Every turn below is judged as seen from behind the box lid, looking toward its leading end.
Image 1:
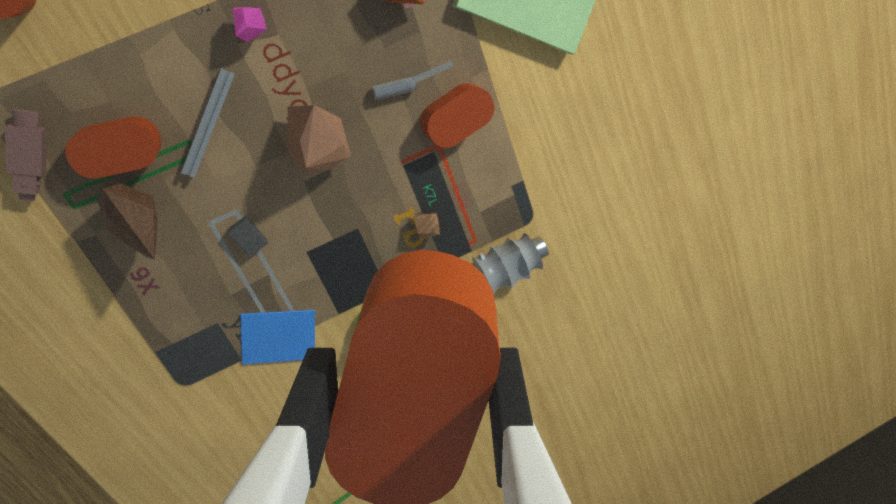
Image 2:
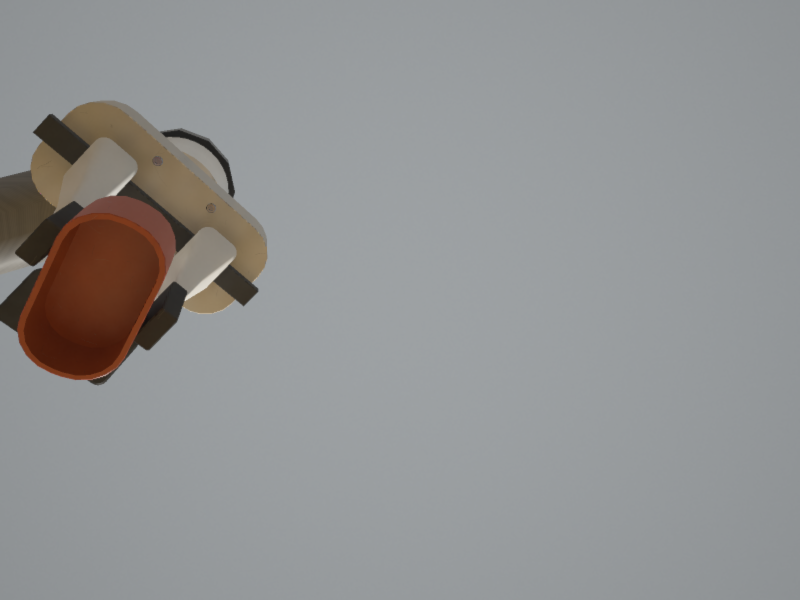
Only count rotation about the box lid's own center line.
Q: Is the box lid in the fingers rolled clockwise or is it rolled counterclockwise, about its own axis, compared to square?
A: Clockwise
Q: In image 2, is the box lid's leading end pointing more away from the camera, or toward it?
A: Toward
